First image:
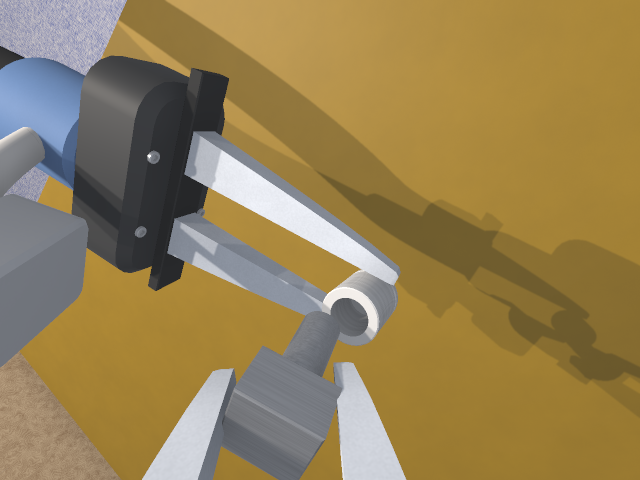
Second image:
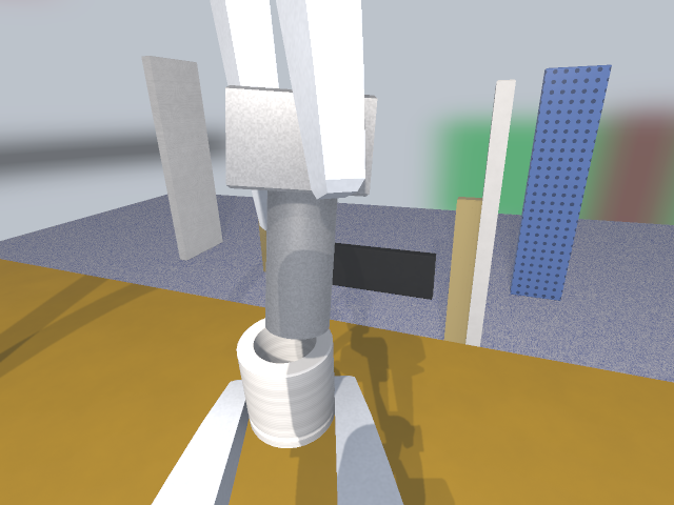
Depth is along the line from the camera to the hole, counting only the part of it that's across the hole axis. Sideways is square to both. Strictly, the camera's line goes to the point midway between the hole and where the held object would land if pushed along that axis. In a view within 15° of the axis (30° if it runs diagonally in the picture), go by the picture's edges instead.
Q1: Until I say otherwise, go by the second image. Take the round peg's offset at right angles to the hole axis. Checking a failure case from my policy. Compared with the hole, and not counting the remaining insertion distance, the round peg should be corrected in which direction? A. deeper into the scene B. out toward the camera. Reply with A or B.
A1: A

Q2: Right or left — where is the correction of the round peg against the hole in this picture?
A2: Left

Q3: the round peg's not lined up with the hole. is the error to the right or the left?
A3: to the right

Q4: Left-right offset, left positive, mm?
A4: -3.0 mm

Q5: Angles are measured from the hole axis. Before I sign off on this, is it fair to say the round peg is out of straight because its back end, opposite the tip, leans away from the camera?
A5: Yes

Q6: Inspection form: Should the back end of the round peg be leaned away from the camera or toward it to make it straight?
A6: The back end should be leaned 12° toward the camera.

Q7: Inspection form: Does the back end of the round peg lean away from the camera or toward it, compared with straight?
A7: The back end leans 12° away from the camera.

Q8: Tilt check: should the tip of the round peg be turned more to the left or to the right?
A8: right

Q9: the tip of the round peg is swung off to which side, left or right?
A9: left
